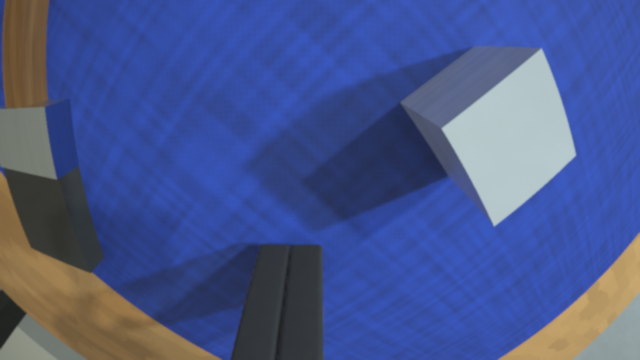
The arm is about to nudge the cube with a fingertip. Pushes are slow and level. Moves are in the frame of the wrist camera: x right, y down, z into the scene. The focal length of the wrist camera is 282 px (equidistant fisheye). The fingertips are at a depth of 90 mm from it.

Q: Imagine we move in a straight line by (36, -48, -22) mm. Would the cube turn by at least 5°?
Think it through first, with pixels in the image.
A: The push goes from (293, 269) to (425, 108).
In the image, it goes mostly up.
The center of mass is at (488, 125). Projected to the push's height, it's at (472, 117).
The push's line passes left of the center of mass.
Pushing up, left of the center of mass, turns it clockwise.
Answer: Yes

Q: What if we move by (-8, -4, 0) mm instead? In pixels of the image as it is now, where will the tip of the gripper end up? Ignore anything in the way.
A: (270, 259)

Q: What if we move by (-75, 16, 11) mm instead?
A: (133, 282)

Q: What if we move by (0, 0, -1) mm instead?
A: (292, 270)
